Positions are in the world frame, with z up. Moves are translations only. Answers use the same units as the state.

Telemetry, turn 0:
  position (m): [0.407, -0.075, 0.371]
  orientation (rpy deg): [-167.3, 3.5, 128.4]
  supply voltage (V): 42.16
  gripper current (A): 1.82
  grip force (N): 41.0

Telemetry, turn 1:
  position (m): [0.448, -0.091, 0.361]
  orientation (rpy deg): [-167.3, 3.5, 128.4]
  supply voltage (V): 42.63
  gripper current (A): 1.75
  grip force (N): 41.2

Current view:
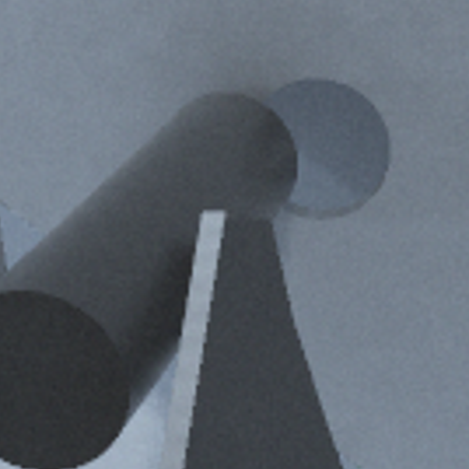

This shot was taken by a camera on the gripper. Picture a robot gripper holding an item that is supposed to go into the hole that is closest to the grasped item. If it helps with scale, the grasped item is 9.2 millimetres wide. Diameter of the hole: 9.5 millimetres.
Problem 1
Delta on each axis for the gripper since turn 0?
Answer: [0.041, -0.016, -0.010]
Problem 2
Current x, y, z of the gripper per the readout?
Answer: [0.448, -0.091, 0.361]
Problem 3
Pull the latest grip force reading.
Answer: 41.2 N
